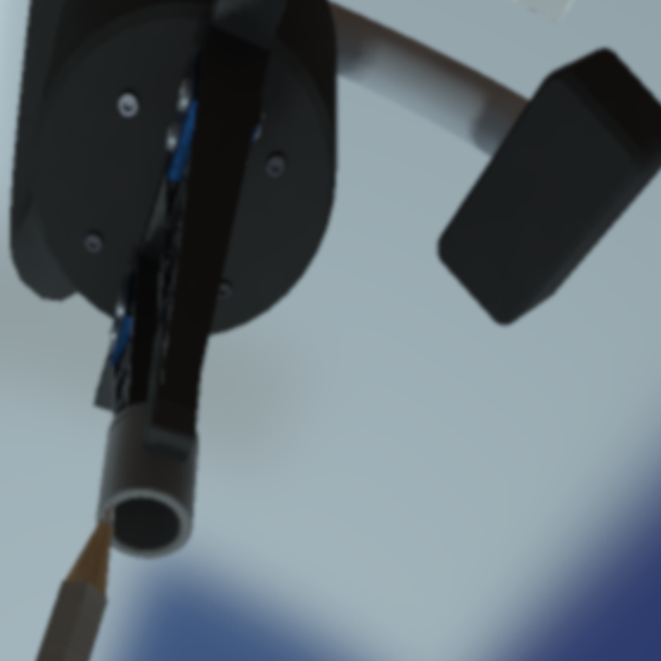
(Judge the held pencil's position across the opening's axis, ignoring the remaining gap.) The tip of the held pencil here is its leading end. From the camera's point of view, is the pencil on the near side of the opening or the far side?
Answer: The near side.
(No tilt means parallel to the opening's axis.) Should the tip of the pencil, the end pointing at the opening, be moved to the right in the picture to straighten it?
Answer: No
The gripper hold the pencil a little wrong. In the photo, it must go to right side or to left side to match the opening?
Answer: Right side
